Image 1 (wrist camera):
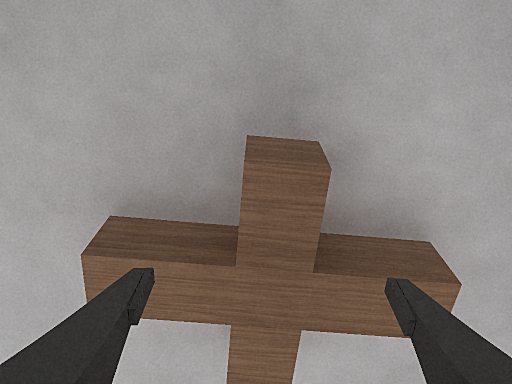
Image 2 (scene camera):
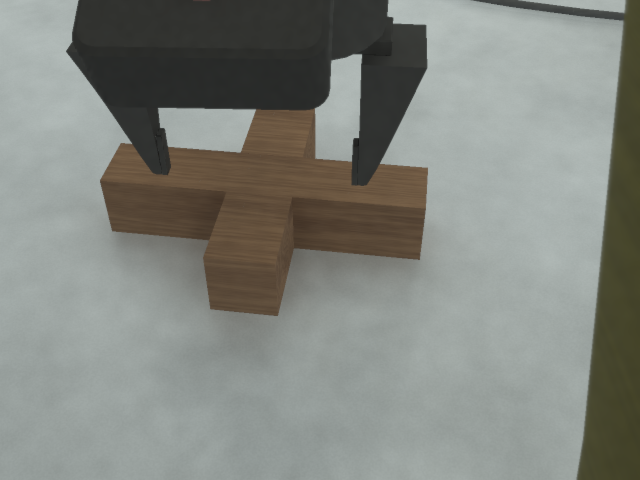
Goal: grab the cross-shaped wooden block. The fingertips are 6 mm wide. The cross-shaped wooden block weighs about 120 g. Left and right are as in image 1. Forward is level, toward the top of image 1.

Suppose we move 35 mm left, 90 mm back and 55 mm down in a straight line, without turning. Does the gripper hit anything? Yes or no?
Yes
